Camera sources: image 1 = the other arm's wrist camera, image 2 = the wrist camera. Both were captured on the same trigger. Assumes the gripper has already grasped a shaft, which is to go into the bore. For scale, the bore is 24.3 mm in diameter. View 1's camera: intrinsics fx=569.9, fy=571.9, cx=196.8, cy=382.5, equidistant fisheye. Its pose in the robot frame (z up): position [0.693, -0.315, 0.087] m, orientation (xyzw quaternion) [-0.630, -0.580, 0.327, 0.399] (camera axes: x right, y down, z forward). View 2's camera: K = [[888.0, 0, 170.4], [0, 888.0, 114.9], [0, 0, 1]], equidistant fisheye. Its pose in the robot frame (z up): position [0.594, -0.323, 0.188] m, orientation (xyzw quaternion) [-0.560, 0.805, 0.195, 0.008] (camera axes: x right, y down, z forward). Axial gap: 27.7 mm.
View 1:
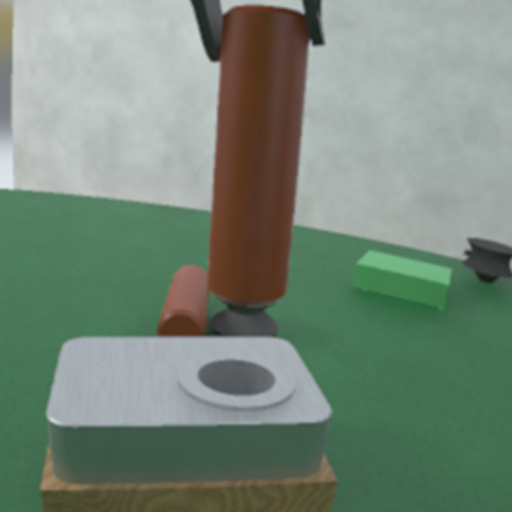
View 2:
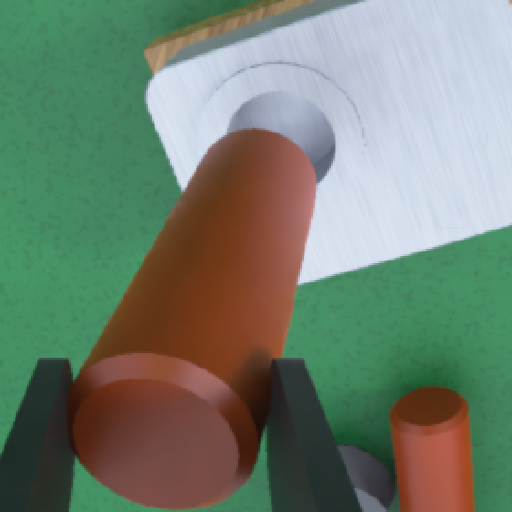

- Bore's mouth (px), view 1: [236, 376]
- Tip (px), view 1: [246, 294]
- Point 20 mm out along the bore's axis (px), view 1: [242, 316]
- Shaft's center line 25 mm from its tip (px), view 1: [253, 207]
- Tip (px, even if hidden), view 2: [257, 182]
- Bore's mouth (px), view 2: [279, 145]
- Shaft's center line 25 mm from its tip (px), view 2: [235, 239]
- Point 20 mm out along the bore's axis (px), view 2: [268, 179]
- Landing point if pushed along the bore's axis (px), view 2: [275, 134]
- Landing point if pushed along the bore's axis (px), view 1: [238, 380]
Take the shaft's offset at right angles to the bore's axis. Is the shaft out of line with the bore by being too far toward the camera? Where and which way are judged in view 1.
Yes
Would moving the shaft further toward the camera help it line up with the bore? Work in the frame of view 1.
No
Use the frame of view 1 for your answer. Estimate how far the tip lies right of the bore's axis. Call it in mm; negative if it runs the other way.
+0.6
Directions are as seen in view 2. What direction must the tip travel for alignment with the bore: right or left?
Right
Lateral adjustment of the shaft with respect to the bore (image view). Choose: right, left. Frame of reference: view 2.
Right
